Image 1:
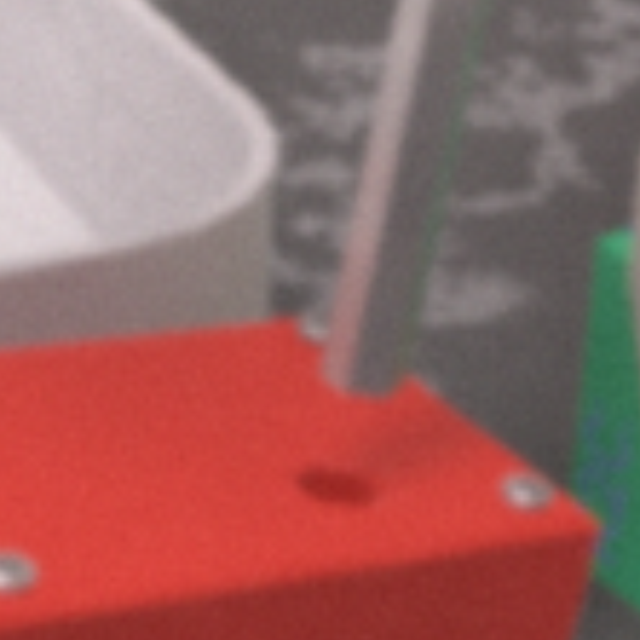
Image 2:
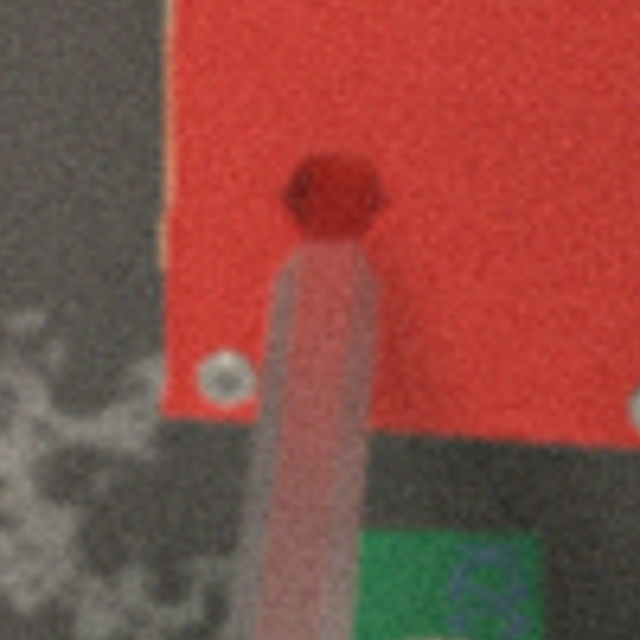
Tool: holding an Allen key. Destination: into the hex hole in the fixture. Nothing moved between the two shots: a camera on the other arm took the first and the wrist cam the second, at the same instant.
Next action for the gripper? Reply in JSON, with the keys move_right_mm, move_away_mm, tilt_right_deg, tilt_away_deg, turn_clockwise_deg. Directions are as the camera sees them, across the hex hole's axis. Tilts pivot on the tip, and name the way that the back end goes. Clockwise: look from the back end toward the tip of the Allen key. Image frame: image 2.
{"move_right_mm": -0.1, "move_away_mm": 0.0, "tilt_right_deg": 0, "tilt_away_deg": 0, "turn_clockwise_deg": 0}

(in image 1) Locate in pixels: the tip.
(361, 384)

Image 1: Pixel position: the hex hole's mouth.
(339, 482)

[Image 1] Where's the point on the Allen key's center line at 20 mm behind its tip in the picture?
(404, 191)

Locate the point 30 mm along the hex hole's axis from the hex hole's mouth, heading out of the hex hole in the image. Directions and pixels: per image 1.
(402, 197)

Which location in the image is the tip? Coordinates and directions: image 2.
(327, 278)

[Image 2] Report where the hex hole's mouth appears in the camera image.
(334, 203)

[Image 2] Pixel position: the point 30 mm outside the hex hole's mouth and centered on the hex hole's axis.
(311, 427)

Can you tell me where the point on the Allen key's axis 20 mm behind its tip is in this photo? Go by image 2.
(311, 433)

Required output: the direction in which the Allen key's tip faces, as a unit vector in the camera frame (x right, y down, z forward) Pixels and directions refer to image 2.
[0.11, -0.72, 0.68]

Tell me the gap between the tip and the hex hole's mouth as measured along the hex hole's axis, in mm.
10.6

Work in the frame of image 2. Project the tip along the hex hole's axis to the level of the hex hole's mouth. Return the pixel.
(335, 203)

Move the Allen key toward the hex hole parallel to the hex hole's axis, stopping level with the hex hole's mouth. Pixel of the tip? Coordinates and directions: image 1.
(339, 482)

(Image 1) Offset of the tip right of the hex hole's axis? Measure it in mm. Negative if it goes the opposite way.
0.0

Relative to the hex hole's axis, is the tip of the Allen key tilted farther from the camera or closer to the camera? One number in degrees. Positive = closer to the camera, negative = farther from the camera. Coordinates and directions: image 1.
0
